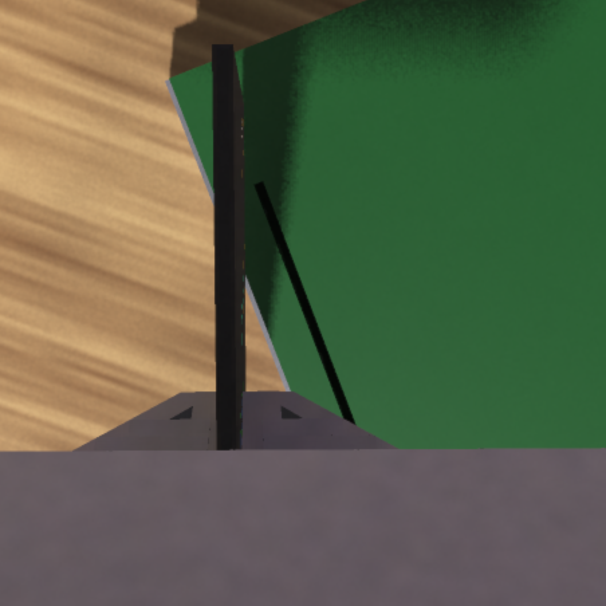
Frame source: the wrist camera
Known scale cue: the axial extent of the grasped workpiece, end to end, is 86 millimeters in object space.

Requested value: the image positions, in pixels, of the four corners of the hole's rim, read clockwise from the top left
(256, 192), (265, 188), (404, 551), (395, 555)

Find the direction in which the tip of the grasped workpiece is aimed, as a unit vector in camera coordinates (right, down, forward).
[0.01, -0.16, 0.99]

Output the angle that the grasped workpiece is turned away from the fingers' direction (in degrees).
17°

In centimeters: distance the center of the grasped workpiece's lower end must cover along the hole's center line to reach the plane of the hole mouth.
Hard to tell from nearly end-on: about 0 to 1.1 cm. A look from the side would settle it.

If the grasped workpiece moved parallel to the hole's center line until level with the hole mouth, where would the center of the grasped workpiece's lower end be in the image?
(242, 316)

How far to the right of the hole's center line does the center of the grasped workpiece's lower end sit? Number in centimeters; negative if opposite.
-1.2

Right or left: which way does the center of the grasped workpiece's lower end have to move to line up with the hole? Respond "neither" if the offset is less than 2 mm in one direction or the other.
right

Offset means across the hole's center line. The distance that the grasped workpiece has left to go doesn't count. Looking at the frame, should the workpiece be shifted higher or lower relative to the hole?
Lower

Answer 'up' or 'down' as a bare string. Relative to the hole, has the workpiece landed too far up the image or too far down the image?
up

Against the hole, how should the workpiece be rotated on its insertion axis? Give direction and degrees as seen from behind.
Anticlockwise 21°

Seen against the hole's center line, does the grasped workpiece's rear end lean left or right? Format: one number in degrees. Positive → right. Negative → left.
0

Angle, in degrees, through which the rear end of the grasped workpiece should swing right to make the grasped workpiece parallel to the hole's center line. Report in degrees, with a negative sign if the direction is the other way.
0

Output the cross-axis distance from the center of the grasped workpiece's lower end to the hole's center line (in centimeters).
1.4 cm
